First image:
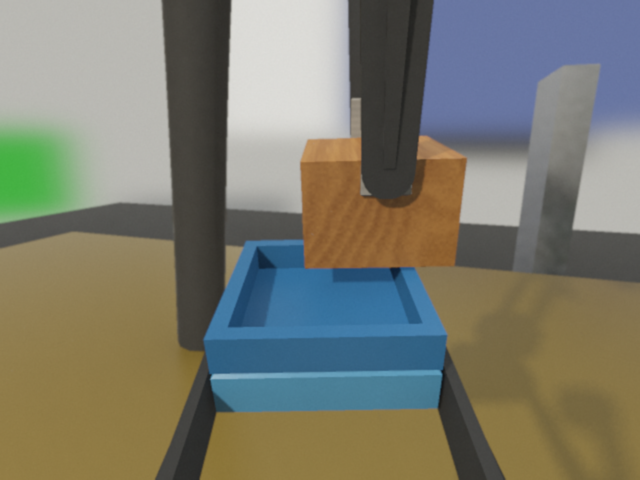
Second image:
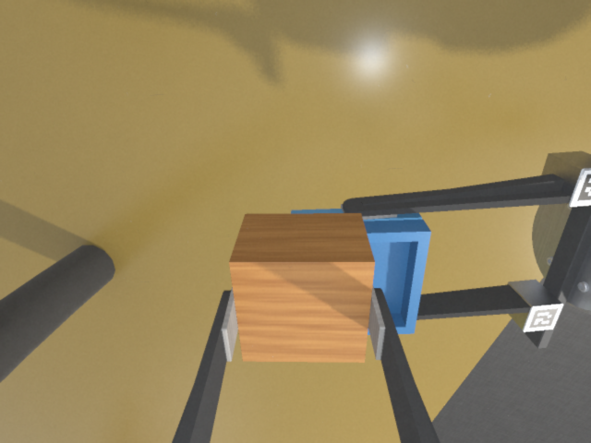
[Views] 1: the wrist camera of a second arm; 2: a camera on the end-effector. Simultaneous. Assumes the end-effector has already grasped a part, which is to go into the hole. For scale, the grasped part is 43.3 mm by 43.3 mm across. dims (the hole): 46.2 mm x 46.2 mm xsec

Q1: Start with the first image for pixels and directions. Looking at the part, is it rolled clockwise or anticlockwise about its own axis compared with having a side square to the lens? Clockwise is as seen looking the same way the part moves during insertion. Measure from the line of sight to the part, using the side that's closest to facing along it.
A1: Anticlockwise
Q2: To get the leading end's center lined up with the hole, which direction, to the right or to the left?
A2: Left
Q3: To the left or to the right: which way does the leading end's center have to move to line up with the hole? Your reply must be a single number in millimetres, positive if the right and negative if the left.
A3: -15
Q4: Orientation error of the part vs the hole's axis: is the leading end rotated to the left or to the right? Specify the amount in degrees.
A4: 0 degrees
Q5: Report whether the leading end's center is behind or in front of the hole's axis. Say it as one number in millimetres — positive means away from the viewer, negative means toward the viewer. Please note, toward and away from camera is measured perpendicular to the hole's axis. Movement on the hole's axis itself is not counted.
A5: +24
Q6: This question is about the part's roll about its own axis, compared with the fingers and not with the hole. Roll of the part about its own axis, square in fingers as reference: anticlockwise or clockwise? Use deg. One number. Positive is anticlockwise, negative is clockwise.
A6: 0
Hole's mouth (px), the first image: [323, 277]
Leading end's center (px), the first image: [371, 239]
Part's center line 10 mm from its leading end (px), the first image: [371, 211]
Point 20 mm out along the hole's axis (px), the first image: [322, 212]
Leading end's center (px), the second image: [303, 261]
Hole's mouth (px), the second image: [357, 288]
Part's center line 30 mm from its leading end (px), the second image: [302, 314]
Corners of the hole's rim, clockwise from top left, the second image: [301, 244], [418, 241], [405, 327], [304, 329]
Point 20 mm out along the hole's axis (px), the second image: [365, 322]
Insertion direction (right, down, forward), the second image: [0.01, -0.48, 0.88]
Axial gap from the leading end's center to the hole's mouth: 2 mm
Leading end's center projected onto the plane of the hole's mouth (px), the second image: [303, 258]
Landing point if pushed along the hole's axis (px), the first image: [371, 244]
